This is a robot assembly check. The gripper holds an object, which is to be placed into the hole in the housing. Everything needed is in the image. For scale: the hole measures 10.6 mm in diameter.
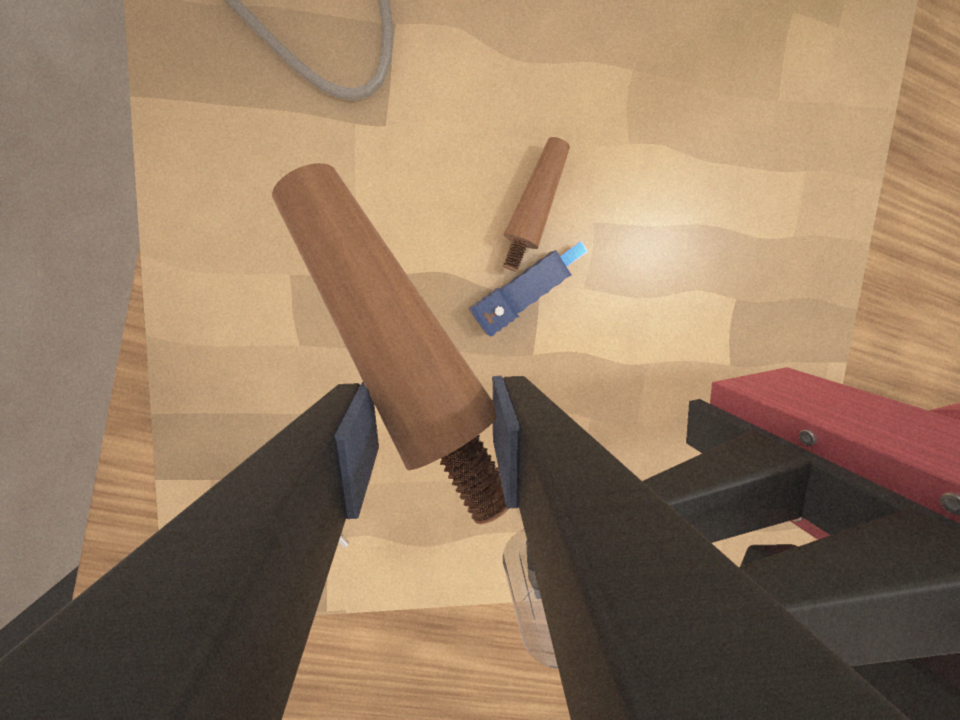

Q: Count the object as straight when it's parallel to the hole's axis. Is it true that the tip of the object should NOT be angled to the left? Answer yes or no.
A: no
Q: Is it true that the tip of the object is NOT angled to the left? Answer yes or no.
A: yes
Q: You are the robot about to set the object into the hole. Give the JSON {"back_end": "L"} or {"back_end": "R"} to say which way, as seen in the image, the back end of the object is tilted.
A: {"back_end": "L"}
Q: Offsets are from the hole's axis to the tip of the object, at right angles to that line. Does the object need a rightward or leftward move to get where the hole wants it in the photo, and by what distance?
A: Rightward, 8 mm
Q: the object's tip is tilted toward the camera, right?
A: yes
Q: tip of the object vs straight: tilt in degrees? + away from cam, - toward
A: -17°
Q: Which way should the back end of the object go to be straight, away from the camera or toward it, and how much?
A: Toward the camera, 17 degrees.
